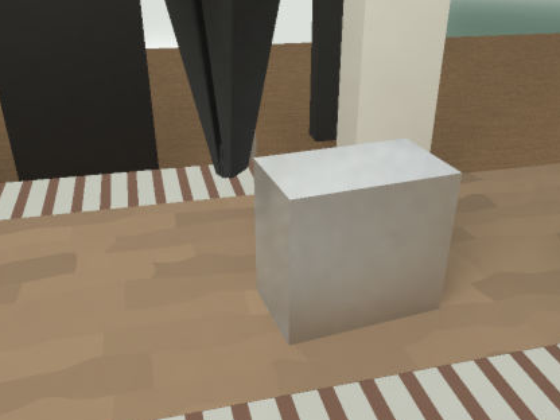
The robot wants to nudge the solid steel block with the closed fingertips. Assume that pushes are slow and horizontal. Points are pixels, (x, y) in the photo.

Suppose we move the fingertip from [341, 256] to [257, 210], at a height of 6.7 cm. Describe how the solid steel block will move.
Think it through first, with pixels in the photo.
In the photo, it goes mostly left.
The center of mass is at [350, 236]. Projected to the push's height, it's at [352, 208].
The push's line passes below the center of mass.
Pushing left, below the center of mass, turns it clockwise.
Answer: It slides, and turns clockwise by about 45° (seen from above).
